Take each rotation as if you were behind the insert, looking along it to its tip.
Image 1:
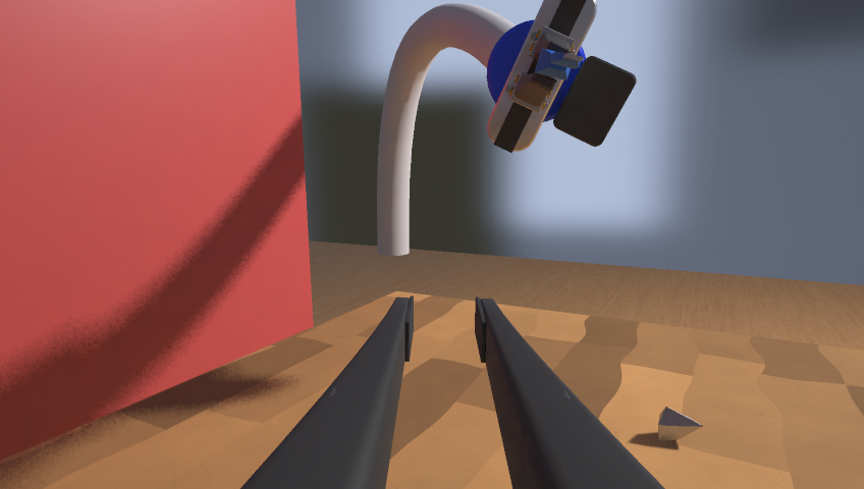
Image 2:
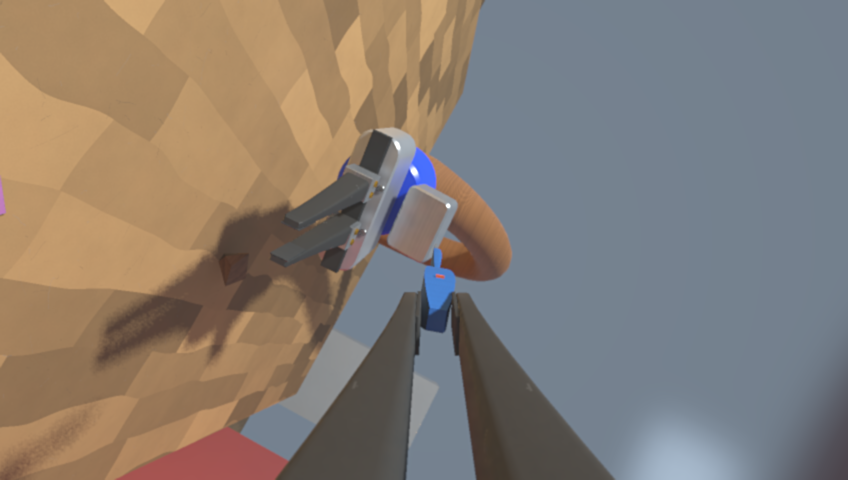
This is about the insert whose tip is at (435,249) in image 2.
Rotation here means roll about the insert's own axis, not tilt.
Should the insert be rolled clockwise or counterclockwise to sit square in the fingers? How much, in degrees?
counterclockwise, 9.8°
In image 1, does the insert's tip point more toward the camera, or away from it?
toward
